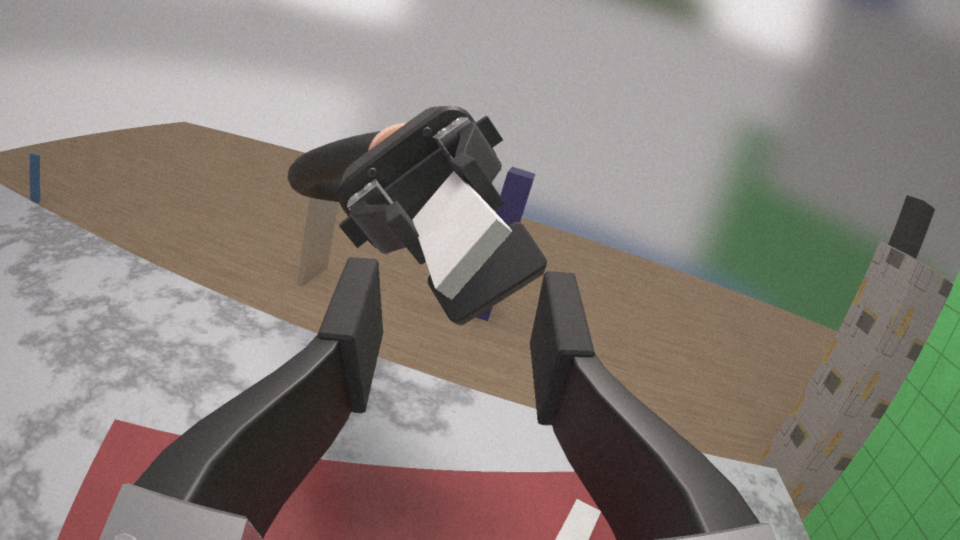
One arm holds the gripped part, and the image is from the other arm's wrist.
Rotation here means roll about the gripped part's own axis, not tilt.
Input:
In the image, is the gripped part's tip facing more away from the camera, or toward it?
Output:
Toward
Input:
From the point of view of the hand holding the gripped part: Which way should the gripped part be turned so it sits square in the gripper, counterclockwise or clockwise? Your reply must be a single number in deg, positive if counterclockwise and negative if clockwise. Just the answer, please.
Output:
+15
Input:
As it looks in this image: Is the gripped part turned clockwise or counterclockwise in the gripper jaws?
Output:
Counterclockwise
